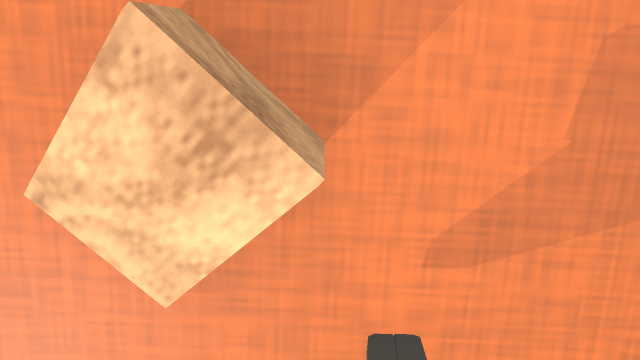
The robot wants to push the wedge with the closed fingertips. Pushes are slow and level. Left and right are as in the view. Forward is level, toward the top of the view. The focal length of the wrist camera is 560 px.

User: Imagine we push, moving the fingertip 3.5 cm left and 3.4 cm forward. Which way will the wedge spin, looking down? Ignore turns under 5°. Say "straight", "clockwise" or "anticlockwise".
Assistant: straight

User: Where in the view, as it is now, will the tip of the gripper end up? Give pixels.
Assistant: [244, 209]
